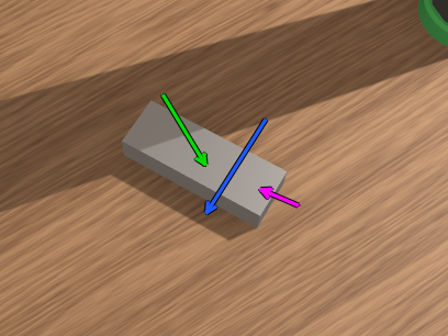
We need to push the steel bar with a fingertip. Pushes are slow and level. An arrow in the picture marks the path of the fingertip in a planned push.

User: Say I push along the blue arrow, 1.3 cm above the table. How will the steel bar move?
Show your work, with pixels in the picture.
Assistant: The push goes from (265, 120) to (206, 212).
In the picture, it goes mostly down.
The center of mass is at (203, 163).
The push's line passes right of the center of mass.
Pushing down, right of the center of mass, turns it clockwise.
Answer: It slides, and turns clockwise by about 50° (seen from above).
